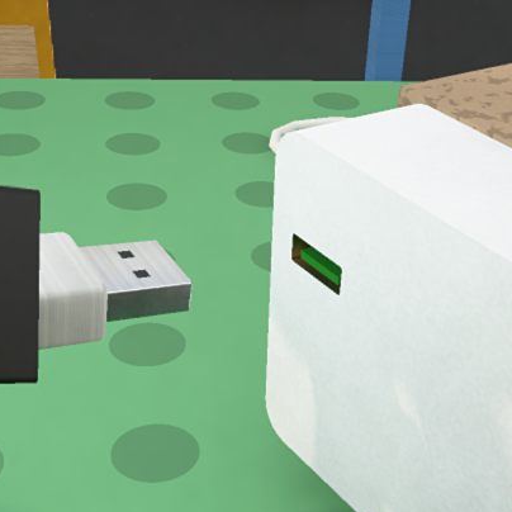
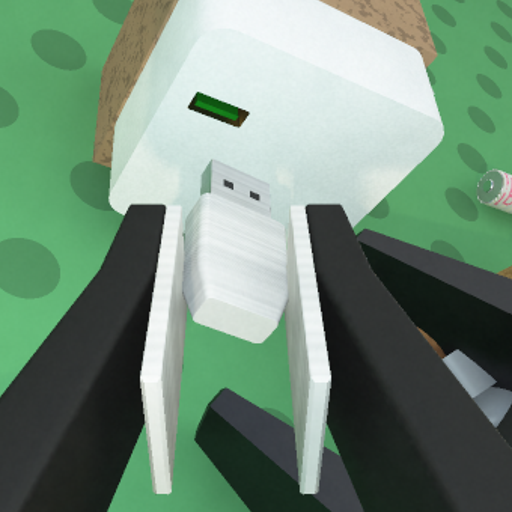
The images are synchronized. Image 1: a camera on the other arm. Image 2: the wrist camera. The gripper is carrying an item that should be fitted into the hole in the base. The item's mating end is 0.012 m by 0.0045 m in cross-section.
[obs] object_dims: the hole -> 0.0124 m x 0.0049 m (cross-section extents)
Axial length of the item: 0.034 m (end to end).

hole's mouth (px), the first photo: [315, 263]
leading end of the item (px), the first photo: [173, 274]
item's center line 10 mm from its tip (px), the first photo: [100, 282]
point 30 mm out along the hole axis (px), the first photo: [137, 321]
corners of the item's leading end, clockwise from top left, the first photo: [156, 239], [193, 281], [190, 311], [154, 268]
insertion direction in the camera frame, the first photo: [0.79, -0.32, 0.53]
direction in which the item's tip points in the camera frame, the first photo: [0.83, -0.17, 0.53]
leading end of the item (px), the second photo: [235, 179]
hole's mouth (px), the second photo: [218, 110]
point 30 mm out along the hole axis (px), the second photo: [223, 220]
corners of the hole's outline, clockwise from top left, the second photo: [197, 91], [250, 112], [239, 128], [186, 108]
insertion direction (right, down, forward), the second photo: [-0.04, -0.82, 0.57]
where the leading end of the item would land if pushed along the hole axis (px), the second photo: [230, 91]
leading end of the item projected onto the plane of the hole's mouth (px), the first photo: [317, 231]

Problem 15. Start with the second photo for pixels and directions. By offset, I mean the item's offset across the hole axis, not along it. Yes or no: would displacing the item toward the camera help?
No

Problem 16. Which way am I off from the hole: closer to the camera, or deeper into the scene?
Closer to the camera.

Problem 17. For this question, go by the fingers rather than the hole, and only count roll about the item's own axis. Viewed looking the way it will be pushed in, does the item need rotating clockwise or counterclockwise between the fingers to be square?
counterclockwise

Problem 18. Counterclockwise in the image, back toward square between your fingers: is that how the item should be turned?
Yes

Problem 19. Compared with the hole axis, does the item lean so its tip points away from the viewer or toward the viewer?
away

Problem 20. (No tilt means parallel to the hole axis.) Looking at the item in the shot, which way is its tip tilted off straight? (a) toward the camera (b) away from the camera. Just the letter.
b

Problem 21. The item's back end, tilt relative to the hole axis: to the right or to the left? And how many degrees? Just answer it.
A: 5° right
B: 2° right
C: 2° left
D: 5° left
C

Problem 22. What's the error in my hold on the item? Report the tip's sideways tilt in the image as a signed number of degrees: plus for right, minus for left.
2°

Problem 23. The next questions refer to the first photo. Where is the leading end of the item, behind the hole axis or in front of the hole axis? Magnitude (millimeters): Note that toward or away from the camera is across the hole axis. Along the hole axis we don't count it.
3 mm in front

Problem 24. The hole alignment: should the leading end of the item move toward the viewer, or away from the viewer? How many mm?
3 mm away
